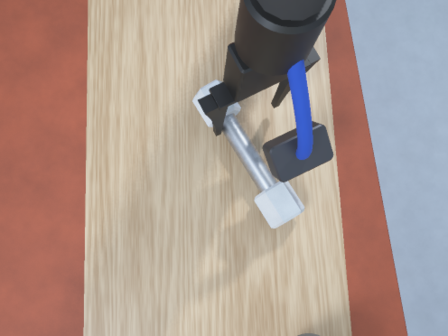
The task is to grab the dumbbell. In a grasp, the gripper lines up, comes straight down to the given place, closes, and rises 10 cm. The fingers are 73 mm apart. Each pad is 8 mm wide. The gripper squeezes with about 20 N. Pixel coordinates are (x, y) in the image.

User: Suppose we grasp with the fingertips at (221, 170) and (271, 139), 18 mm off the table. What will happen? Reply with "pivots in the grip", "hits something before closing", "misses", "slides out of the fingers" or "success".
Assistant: success
